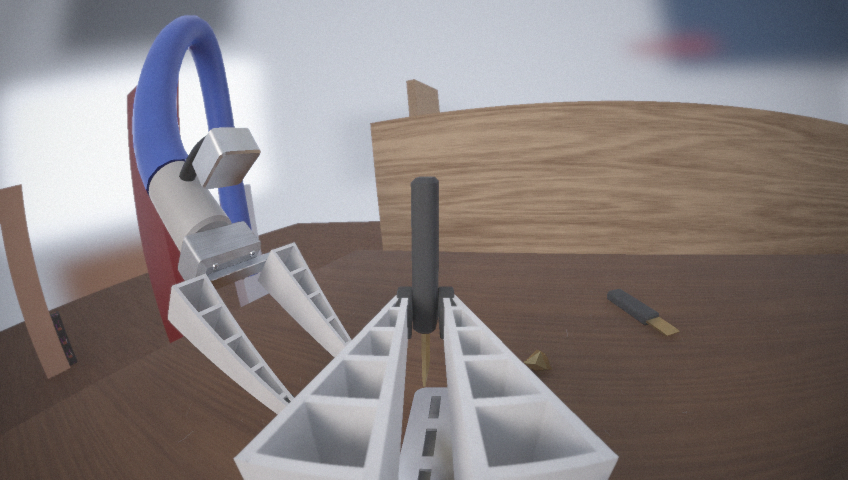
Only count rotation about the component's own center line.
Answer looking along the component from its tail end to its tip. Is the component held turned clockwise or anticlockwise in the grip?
Clockwise
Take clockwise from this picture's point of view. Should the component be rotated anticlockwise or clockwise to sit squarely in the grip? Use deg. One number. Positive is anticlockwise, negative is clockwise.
7
